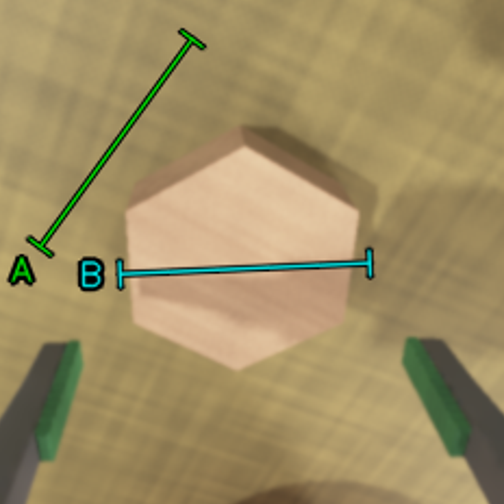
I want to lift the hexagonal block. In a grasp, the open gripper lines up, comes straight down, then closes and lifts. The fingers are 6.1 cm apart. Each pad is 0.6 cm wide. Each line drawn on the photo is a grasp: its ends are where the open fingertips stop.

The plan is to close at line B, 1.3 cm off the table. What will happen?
It's held firmly, and lifts cleanly.
